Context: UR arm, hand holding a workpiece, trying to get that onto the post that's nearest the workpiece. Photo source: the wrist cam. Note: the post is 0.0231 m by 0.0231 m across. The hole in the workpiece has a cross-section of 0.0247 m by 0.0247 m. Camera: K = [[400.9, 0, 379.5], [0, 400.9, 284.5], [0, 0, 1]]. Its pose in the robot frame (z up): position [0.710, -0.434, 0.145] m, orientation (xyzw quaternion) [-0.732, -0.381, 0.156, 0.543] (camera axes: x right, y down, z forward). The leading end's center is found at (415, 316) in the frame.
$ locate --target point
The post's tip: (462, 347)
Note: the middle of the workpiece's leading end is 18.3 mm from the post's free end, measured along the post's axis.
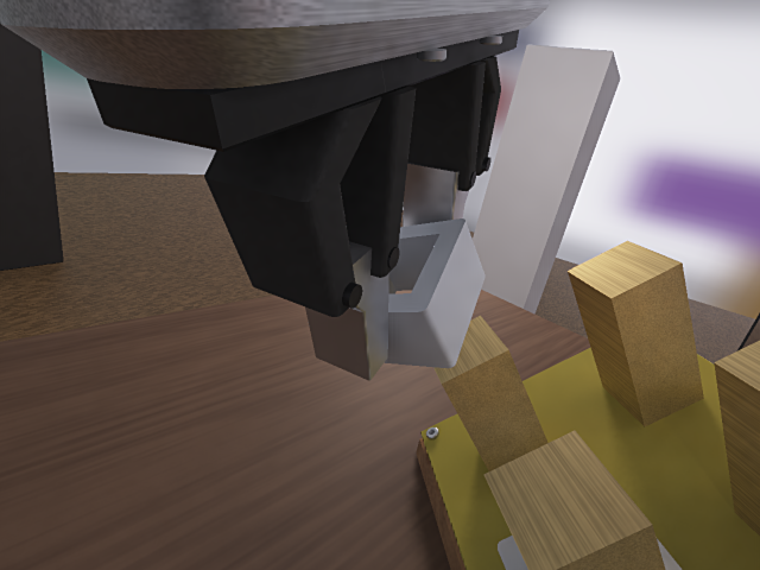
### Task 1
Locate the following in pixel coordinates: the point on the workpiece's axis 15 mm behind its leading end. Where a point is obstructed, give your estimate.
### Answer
(397, 282)
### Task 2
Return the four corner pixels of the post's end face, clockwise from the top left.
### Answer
(423, 344), (480, 315), (508, 350), (441, 383)
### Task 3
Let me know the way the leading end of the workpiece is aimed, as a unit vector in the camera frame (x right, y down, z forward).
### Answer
[0.41, 0.73, 0.55]
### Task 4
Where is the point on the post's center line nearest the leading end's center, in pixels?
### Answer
(441, 304)
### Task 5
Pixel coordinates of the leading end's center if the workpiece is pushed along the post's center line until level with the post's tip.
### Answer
(437, 358)
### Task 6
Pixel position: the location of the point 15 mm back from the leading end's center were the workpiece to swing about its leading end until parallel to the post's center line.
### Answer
(395, 278)
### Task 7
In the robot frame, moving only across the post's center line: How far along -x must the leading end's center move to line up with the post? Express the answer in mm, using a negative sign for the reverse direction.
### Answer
-4.5
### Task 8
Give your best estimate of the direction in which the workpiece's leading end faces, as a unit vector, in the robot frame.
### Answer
[0.20, 0.58, -0.79]
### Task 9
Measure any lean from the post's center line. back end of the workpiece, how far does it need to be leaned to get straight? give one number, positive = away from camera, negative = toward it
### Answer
+9°
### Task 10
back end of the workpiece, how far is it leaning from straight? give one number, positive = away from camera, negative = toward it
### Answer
-9°
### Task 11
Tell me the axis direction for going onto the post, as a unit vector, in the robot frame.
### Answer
[0.34, 0.50, -0.80]
